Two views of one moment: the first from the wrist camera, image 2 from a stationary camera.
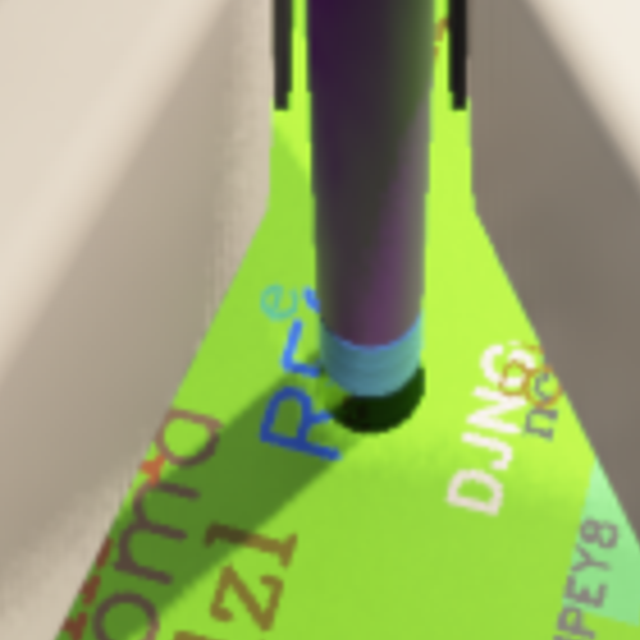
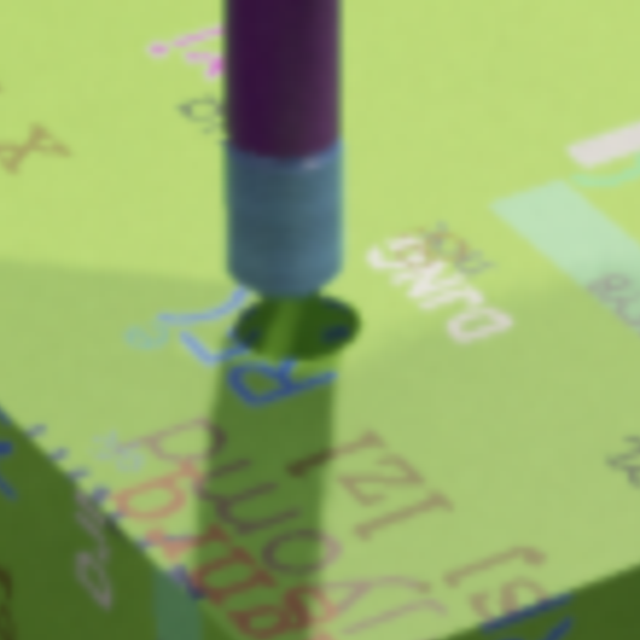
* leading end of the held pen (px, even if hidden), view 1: [370, 351]
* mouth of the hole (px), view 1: [371, 381]
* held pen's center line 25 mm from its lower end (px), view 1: [370, 219]
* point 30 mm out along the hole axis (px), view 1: [354, 227]
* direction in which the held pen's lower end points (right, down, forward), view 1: [0.00, 0.56, 0.83]
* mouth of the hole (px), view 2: [298, 325]
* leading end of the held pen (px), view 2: [284, 276]
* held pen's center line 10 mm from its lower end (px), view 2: [283, 145]
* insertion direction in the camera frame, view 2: [-0.02, 0.87, 0.49]
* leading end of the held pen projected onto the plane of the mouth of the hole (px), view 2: [285, 318]
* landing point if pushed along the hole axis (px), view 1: [371, 366]

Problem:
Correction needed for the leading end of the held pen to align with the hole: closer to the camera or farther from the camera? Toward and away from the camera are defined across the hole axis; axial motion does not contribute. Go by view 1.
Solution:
closer

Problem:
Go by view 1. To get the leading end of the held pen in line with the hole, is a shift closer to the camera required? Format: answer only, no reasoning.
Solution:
yes

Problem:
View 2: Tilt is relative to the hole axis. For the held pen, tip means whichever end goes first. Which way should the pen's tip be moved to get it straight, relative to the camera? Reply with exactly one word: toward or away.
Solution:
away

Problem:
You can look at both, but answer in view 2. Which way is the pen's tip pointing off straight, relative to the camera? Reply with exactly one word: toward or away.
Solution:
toward
